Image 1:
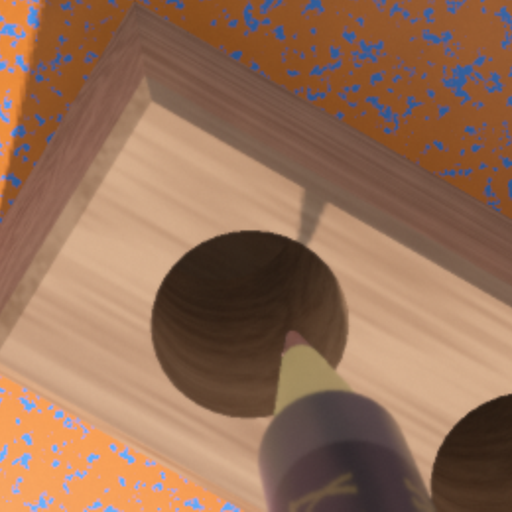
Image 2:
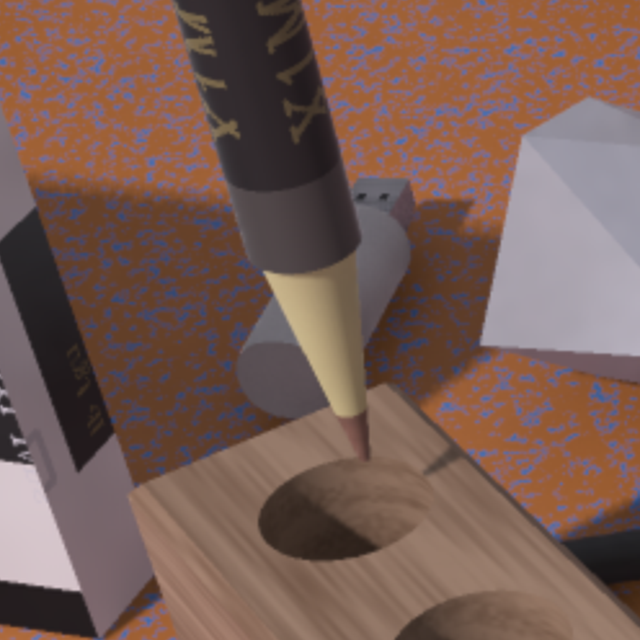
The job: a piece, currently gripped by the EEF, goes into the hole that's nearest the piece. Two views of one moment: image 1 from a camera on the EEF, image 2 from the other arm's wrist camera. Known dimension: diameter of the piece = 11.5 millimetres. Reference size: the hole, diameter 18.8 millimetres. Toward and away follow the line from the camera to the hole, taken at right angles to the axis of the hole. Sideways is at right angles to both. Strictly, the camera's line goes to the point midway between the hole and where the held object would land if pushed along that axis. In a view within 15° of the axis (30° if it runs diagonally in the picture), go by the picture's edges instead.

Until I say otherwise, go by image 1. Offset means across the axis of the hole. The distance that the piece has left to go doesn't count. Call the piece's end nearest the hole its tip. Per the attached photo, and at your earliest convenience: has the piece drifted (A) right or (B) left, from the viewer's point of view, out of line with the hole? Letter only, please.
A
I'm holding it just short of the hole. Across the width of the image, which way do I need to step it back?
To the left.
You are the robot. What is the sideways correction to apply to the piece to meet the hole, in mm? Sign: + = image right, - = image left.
-4 mm
